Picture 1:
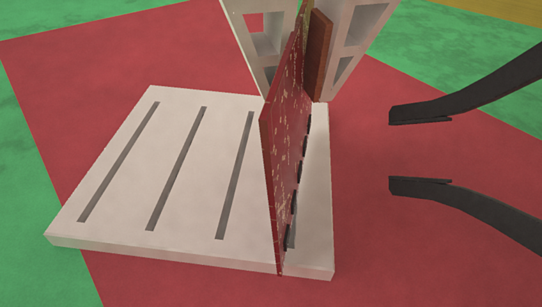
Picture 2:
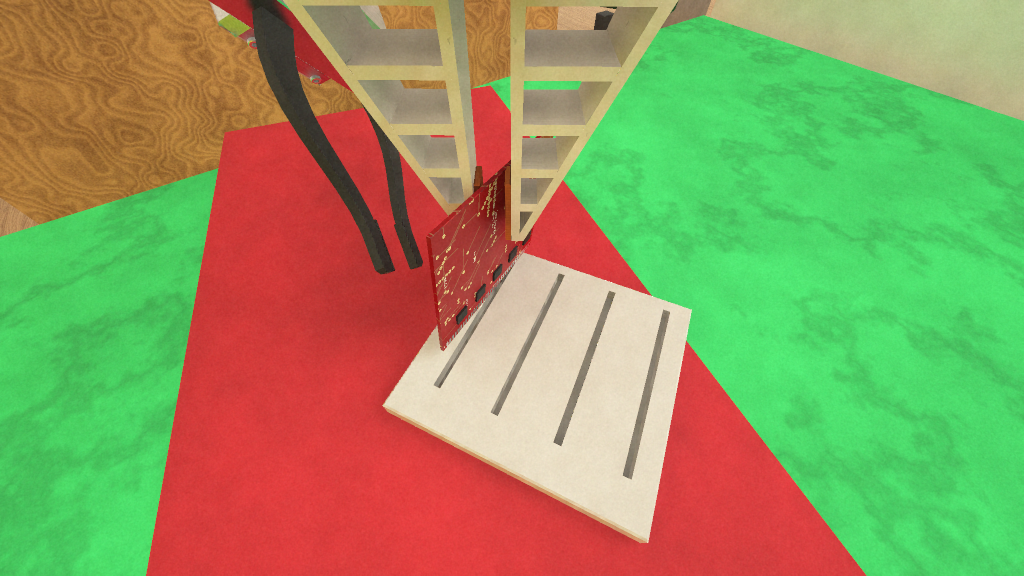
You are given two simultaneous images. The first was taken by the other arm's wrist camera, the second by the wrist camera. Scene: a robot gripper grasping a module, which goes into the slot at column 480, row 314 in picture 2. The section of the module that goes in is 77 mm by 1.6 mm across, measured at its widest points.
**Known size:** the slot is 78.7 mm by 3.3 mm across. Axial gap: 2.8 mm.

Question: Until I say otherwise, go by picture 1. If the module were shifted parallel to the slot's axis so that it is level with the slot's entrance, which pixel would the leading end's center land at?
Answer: [296, 190]
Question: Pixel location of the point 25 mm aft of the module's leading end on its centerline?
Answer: [297, 145]
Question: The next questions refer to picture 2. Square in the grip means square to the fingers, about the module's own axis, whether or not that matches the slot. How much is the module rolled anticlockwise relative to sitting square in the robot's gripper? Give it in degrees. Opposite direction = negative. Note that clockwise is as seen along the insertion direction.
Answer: -30
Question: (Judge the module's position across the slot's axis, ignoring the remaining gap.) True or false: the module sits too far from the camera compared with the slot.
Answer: True
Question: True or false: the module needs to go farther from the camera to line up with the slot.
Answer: False
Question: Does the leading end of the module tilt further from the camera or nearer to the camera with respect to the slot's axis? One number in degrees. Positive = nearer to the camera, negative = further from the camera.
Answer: -1
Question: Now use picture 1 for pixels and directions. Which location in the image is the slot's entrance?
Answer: [296, 169]
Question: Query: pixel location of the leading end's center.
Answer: [297, 186]
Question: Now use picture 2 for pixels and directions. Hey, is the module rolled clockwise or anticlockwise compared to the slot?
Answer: clockwise
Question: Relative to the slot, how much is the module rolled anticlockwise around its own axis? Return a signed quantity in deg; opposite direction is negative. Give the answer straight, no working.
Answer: -6
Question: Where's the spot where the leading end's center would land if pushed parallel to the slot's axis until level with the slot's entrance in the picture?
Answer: [490, 294]
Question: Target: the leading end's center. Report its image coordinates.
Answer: [490, 291]
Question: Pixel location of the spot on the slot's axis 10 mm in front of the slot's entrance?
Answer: [479, 302]
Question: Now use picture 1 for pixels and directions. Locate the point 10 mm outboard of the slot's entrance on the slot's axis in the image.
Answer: [298, 153]
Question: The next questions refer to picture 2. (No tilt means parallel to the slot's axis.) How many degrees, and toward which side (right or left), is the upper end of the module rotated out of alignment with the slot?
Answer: 6° to the right
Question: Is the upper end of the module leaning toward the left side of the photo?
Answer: No
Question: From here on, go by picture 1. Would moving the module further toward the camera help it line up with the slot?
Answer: No
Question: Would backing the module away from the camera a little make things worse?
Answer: No
